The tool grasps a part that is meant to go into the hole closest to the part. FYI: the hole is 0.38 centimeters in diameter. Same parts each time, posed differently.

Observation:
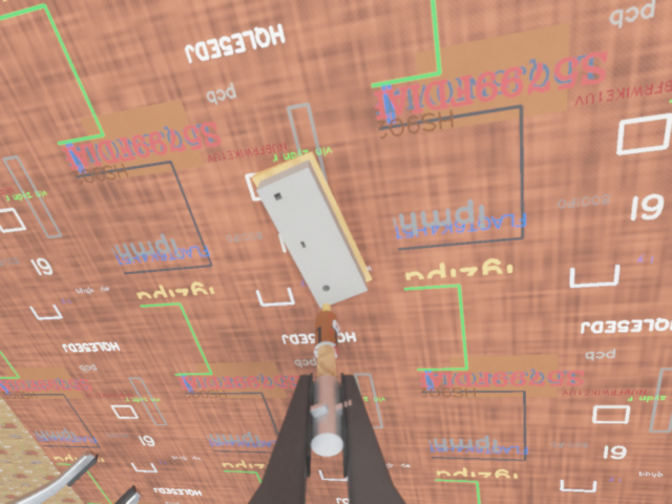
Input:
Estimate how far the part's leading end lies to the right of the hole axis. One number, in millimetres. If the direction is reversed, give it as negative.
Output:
0

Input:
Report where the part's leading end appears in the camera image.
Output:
(326, 306)

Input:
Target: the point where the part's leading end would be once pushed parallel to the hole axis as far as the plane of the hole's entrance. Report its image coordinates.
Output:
(326, 280)

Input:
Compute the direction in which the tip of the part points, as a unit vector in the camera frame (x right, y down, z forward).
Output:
[-0.01, -0.44, 0.90]

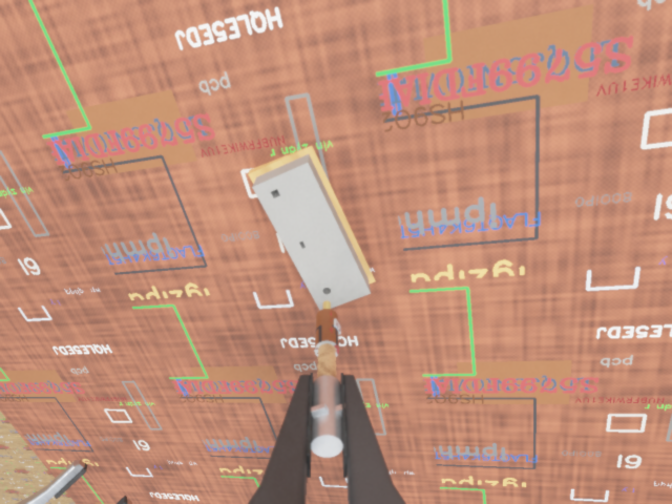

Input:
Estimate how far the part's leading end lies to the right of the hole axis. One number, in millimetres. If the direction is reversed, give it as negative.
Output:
0

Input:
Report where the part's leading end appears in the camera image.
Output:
(326, 303)

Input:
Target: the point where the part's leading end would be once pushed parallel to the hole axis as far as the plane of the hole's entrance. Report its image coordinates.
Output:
(326, 290)

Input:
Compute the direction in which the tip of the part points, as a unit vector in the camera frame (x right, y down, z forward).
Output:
[0.00, -0.46, 0.89]

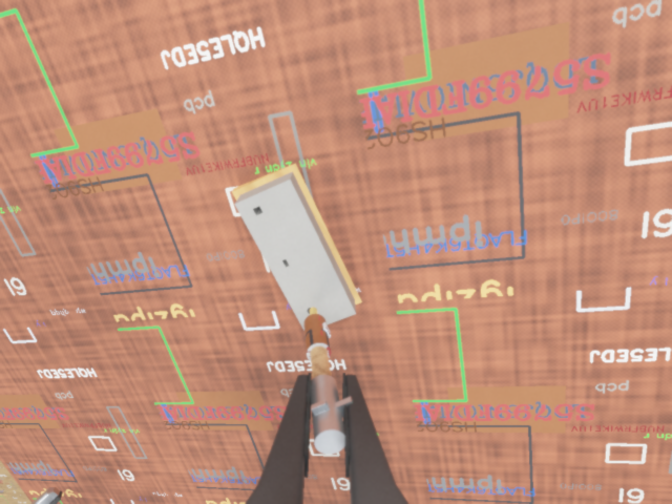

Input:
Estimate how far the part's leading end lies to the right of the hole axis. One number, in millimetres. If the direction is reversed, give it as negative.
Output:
1

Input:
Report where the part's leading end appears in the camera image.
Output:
(313, 310)

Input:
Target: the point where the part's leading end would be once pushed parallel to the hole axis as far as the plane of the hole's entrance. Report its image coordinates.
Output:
(313, 306)

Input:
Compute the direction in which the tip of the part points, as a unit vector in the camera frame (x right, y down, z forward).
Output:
[-0.09, -0.40, 0.91]

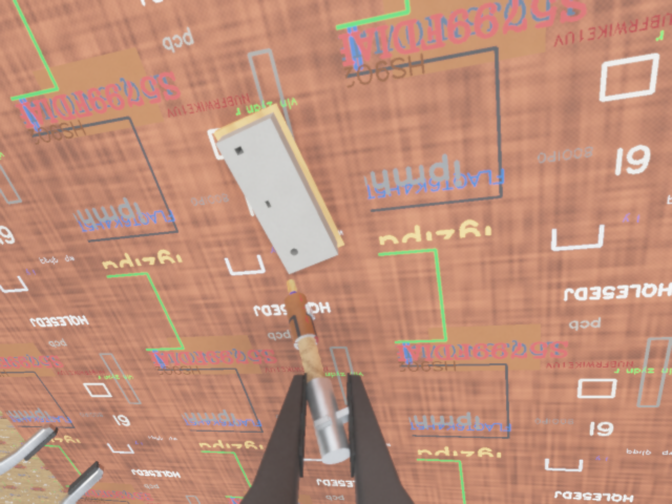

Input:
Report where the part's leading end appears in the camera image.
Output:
(290, 282)

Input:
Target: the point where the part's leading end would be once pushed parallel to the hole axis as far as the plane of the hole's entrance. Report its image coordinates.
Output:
(293, 257)

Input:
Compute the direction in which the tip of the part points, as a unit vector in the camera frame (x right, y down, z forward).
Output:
[-0.24, -0.66, 0.71]

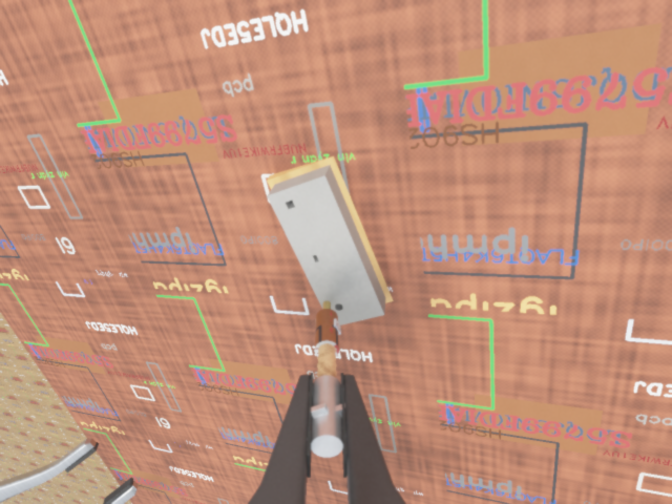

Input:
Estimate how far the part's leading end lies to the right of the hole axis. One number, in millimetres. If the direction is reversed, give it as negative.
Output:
-6

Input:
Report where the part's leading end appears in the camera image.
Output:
(326, 303)

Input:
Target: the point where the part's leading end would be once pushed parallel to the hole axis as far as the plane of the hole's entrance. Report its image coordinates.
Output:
(327, 303)

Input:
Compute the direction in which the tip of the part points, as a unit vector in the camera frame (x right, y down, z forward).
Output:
[0.00, -0.46, 0.89]

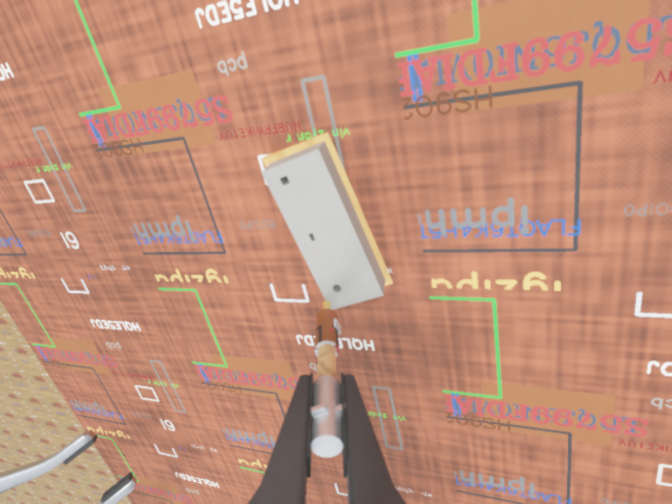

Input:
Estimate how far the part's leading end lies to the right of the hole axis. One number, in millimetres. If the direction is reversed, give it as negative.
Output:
-2

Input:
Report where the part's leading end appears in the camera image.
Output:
(326, 303)

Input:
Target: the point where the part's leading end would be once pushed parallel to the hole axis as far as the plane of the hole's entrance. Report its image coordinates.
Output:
(327, 302)

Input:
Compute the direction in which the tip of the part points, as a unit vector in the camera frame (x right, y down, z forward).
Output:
[0.00, -0.46, 0.89]

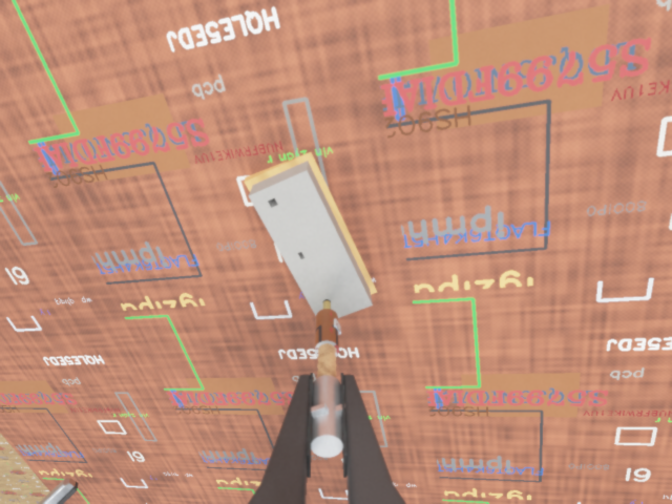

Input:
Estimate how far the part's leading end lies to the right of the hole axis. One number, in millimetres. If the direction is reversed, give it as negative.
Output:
0

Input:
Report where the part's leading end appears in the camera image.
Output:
(326, 303)

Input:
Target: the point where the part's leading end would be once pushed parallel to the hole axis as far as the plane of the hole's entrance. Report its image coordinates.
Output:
(326, 302)

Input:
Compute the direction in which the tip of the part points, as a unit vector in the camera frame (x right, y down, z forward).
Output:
[0.00, -0.46, 0.89]

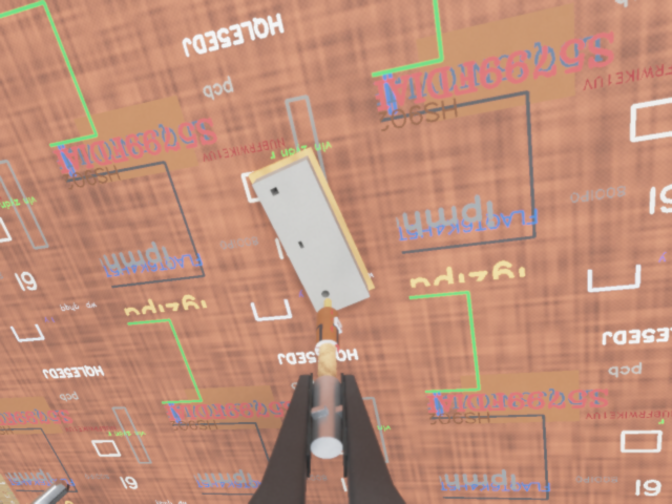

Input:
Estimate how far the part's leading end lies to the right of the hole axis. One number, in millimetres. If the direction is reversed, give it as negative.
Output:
1

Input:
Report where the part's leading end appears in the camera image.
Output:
(327, 301)

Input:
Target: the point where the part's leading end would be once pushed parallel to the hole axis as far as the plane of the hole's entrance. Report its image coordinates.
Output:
(327, 294)

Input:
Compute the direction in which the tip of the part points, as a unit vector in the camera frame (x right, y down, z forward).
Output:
[0.01, -0.49, 0.87]
